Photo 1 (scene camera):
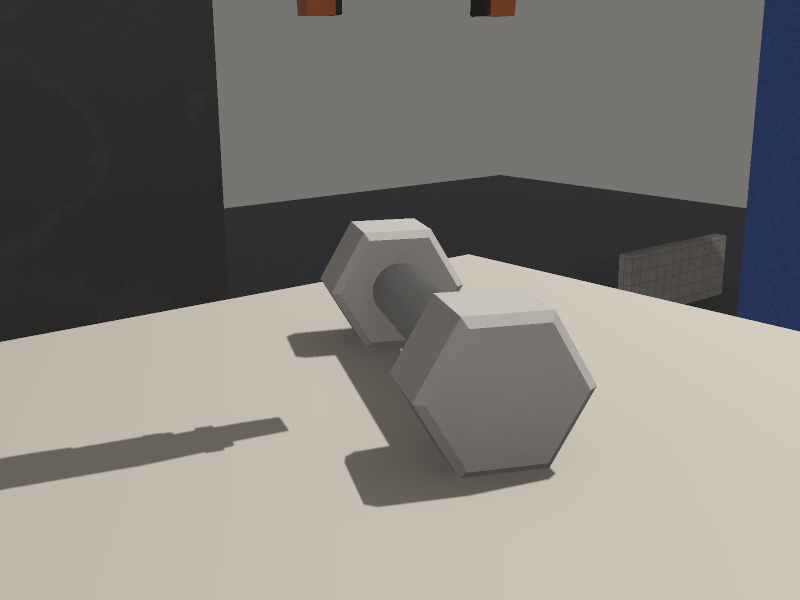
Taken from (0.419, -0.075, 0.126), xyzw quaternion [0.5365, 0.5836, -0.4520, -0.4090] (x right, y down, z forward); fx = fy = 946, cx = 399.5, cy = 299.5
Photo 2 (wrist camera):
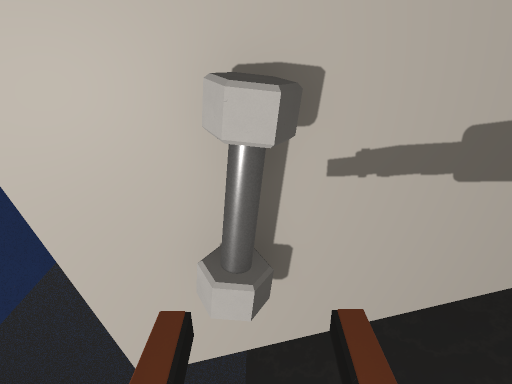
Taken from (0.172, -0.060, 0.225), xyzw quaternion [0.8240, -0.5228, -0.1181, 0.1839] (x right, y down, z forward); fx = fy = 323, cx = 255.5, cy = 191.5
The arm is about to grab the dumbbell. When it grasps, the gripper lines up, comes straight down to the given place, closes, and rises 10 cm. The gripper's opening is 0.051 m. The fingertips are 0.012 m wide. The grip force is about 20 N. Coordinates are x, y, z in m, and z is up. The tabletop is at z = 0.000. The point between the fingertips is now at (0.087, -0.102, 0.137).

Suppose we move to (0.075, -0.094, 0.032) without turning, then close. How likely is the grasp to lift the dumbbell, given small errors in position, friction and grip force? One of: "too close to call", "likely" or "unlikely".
unlikely
